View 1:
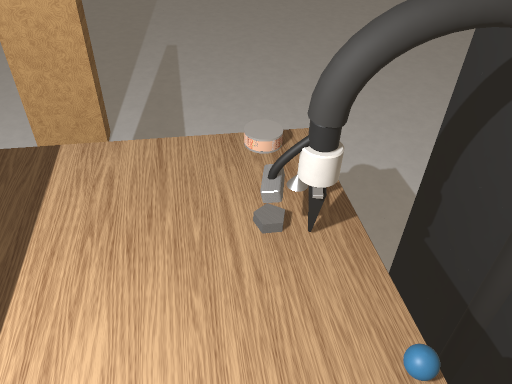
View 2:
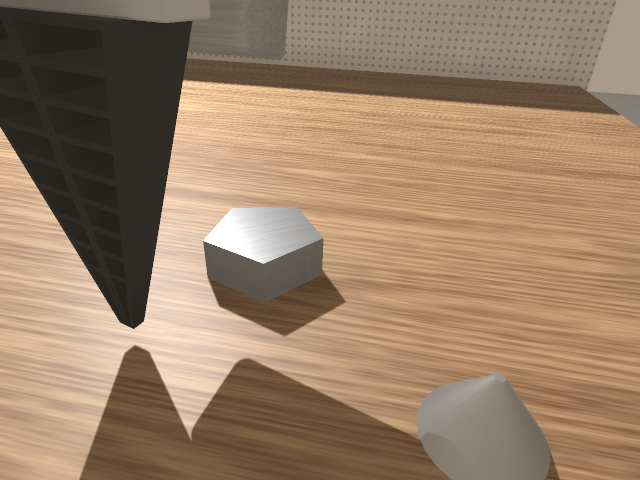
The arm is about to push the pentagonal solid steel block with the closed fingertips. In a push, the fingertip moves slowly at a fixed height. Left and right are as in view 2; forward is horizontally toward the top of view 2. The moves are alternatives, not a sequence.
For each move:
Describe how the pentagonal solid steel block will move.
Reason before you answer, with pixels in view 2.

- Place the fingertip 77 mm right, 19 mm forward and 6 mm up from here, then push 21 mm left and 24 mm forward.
Center of mass: [265, 248]
Path: [326, 285] to [281, 254]
The line of the push goes through the center of mass.
That leaves almost no lever to turn it.
Answer: It slides along with almost no turn.

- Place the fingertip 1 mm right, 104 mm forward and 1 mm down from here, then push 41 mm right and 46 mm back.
Center of mass: [265, 248]
Path: [198, 205] to [257, 248]
The line of the push goes through the center of mass.
That leaves almost no lever to turn it.
Answer: It slides along with almost no turn.

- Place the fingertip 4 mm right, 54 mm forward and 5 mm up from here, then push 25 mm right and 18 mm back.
Center of mass: [265, 248]
Path: [177, 240] to [220, 261]
Looking along the push, its line passes 24 mm right of the center of mass.
Pushing on the right turns it counterclockwise.
Answer: It slides, and turns counterclockwise by about 25° (seen from above).

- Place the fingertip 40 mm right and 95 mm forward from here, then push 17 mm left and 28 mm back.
Center of mass: [265, 248]
Path: [262, 212] to [224, 236]
Looking along the push, its line passes 27 mm right of the center of mass.
Pushing on the right turns it counterclockwise.
Answer: It slides, and turns counterclockwise by about 25° (seen from above).

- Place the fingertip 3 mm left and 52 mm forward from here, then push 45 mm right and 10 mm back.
Center of mass: [265, 248]
Path: [164, 251] to [252, 265]
Looking along the push, its line passes 12 mm right of the center of mass.
Pushing on the right turns it counterclockwise.
Answer: It slides, and turns counterclockwise by about 30° (seen from above).

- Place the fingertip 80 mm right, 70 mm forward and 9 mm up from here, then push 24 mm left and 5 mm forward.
Center of mass: [265, 248]
Path: [332, 221] to [287, 215]
Looking along the push, its line passes 24 mm right of the center of mass.
Pushing on the right turns it counterclockwise.
Answer: It slides, and turns counterclockwise by about 20° (seen from above).
